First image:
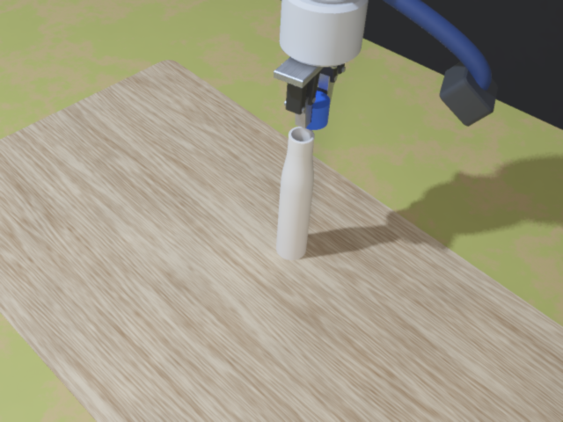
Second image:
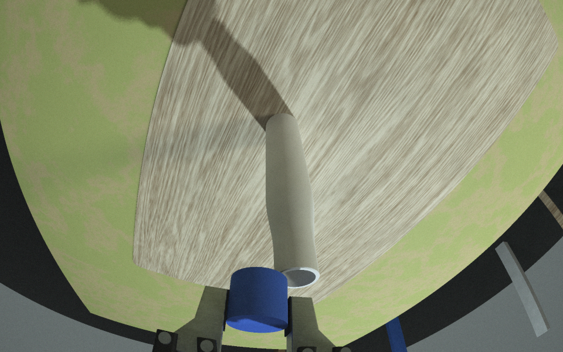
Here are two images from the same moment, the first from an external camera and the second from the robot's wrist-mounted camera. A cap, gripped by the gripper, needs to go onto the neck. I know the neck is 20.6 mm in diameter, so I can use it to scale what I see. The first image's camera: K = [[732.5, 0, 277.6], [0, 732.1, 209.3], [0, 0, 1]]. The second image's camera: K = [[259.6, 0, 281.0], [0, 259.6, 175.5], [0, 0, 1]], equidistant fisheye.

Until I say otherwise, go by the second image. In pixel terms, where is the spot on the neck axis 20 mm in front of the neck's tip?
[301, 319]
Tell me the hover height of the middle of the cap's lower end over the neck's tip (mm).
2 mm
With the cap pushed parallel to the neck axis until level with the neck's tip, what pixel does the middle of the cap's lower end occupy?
[259, 276]
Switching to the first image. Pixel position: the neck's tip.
[301, 134]
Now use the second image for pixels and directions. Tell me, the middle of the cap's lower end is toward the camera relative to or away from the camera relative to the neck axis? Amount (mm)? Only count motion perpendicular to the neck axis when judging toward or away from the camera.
Toward, 4 mm
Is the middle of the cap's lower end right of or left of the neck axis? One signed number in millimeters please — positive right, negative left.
-17
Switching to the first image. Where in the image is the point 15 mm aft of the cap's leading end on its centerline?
[314, 105]
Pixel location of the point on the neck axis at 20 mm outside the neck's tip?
[303, 114]
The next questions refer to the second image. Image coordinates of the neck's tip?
[297, 278]
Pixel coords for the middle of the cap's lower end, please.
[259, 280]
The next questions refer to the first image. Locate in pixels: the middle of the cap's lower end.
[312, 121]
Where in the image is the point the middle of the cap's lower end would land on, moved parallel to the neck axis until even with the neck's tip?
[312, 123]
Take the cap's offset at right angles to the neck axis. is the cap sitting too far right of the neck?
yes
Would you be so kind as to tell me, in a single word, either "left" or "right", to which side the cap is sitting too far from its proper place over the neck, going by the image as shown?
right
